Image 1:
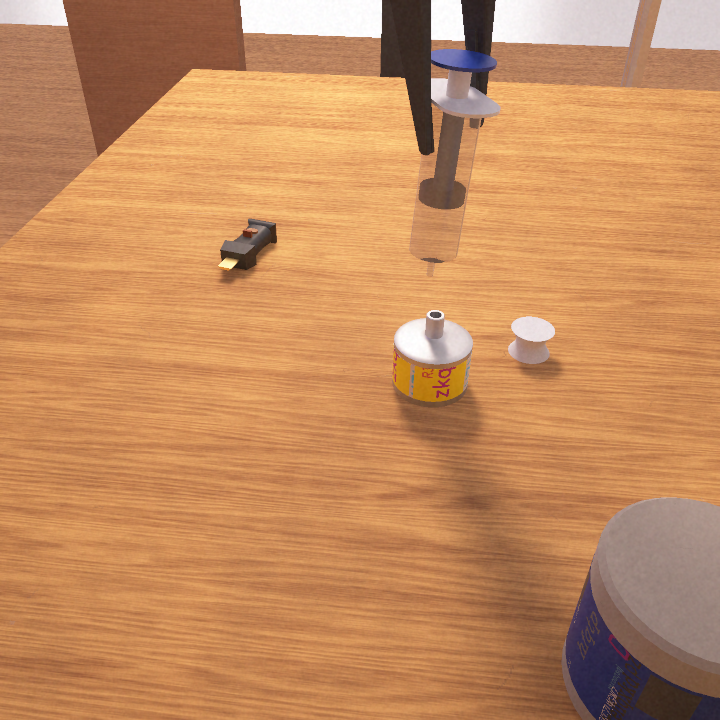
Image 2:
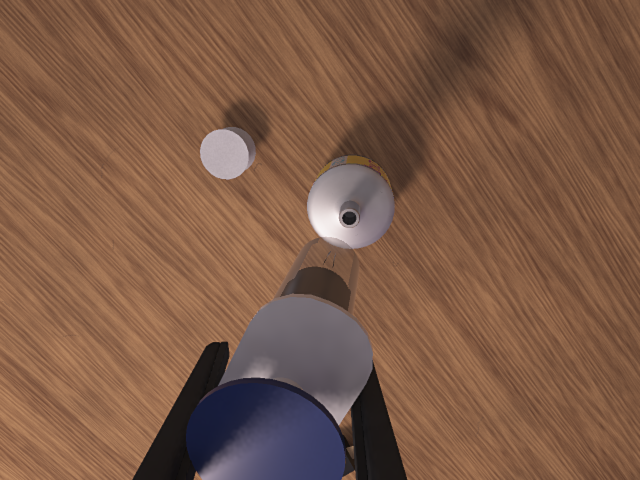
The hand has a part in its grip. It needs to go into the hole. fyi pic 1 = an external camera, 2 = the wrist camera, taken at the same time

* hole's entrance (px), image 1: x=435, y=314
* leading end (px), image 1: x=429, y=275
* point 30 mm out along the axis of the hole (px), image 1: x=440, y=262
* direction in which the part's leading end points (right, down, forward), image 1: [-0.07, 0.79, 0.61]
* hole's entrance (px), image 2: x=349, y=218
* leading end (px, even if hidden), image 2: x=331, y=254
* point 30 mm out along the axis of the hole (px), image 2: x=346, y=242
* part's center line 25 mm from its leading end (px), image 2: x=323, y=278
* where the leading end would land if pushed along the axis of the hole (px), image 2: x=334, y=241
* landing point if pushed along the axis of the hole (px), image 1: x=427, y=301
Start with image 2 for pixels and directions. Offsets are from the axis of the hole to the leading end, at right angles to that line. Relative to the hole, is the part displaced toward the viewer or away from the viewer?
Away from the viewer
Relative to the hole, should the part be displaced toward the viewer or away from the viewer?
Toward the viewer
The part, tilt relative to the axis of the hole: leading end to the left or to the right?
right
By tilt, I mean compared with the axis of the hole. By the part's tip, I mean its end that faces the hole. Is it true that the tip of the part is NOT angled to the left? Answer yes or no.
yes
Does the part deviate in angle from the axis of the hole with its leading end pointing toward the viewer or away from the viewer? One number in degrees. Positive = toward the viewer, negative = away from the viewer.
-2
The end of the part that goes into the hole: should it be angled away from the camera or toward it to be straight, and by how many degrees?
Toward the camera, 2°
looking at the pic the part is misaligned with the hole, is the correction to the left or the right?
to the right
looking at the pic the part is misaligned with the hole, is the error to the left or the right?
to the left
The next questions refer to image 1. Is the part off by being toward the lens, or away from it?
Away from the lens, 11.5 mm.
